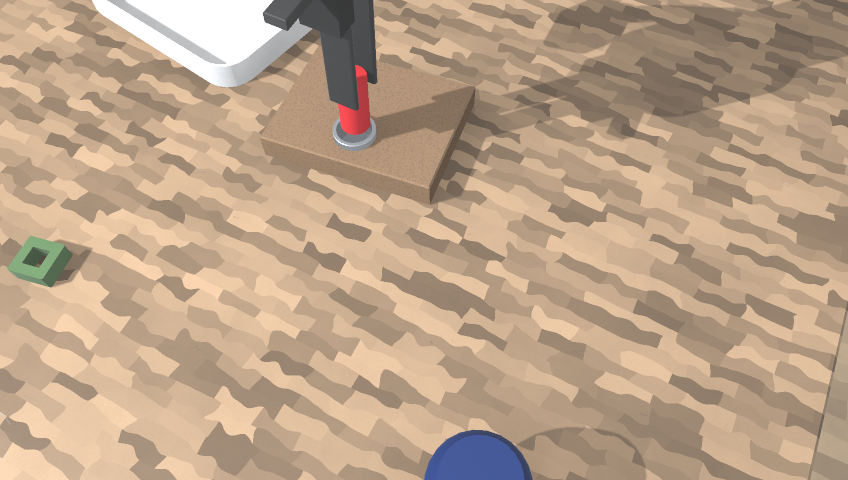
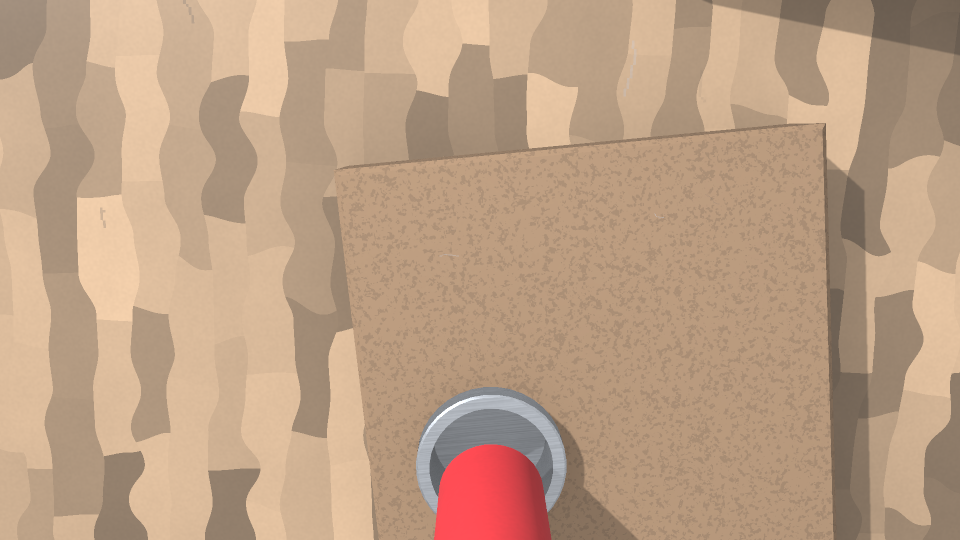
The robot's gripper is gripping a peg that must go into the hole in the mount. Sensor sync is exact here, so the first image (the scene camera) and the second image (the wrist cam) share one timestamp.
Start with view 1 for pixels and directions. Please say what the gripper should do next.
Swing the peg's tail end 2.1 deg to the far side, pivoting on its tip. Then guide it straight in.
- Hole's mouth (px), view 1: [354, 128]
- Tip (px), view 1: [355, 123]
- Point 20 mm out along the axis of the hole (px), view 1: [350, 107]
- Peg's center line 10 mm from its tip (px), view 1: [354, 112]
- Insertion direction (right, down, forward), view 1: [0.01, 0.51, 0.86]
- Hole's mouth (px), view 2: [491, 468]
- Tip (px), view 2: [491, 493]
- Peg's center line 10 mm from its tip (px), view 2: [492, 521]
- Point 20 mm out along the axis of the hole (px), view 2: [494, 517]
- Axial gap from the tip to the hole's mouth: 6.6 mm
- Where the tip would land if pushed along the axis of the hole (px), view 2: [490, 477]
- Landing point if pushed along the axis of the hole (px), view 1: [356, 129]

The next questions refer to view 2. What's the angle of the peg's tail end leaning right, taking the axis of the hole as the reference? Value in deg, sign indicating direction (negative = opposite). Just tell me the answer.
-0.8

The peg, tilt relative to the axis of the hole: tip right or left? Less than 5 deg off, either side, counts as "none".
none
